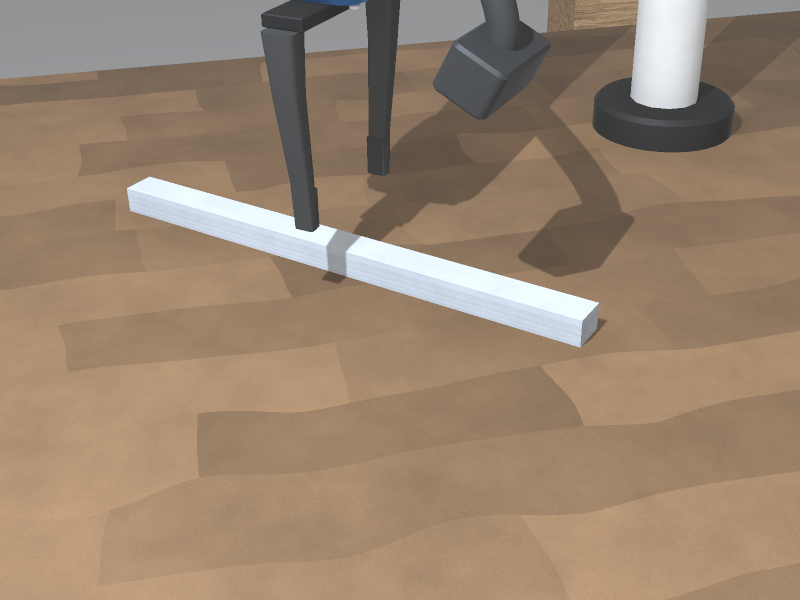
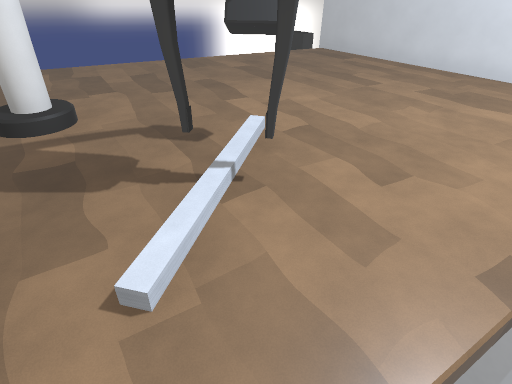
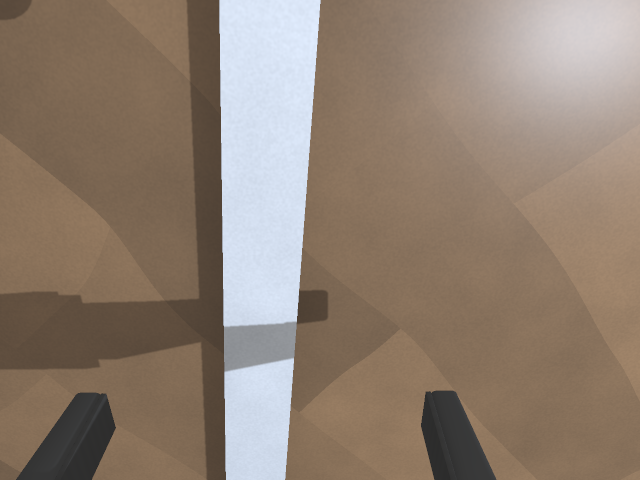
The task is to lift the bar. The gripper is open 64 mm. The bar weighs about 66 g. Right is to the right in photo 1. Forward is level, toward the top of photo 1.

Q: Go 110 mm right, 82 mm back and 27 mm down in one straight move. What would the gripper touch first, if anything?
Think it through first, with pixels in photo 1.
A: Path of the gripper's tip: (344, 198) to (589, 329)
Height above the table: 41 mm to 14 mm
Nothing is in the way.
Answer: Nothing
